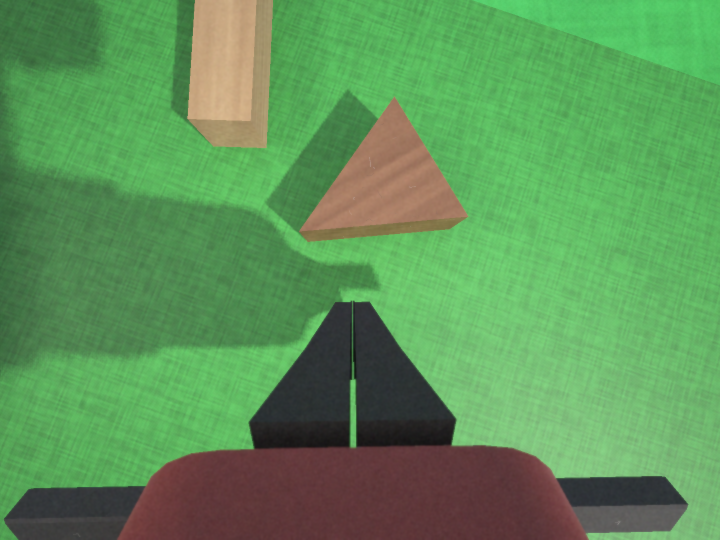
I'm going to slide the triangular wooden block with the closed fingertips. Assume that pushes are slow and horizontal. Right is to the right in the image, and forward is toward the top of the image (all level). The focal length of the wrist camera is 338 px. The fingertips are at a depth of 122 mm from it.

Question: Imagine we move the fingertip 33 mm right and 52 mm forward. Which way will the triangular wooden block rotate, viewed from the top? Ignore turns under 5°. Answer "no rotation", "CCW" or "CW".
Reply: CCW

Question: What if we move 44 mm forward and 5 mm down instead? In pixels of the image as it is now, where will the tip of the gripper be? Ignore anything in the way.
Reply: (352, 199)

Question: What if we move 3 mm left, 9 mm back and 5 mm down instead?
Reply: (344, 338)

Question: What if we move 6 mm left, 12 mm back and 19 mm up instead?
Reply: (333, 358)
